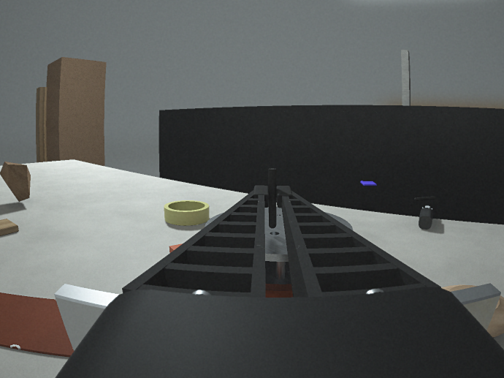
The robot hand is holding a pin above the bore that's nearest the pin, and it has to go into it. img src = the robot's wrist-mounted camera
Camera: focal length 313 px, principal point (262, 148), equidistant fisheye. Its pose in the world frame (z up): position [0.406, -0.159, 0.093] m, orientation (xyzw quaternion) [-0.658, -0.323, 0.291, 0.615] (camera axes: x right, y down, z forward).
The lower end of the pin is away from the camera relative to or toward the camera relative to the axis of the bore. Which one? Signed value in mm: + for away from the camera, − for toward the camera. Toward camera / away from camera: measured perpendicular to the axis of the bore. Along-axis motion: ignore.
-1.4

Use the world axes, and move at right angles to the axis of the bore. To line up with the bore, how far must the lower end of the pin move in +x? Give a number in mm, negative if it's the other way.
-0.2

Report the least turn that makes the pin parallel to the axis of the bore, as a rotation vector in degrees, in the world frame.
[-1, 0, 0]

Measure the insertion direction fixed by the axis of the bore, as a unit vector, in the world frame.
[0.00, 0.00, -1.00]
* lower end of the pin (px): (272, 228)
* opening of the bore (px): (274, 233)
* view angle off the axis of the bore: 70.3 degrees
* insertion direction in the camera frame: [-0.02, 1.00, 0.07]
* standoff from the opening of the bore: 3.7 mm
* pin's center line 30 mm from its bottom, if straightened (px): (273, 177)
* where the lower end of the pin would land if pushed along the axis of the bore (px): (272, 234)
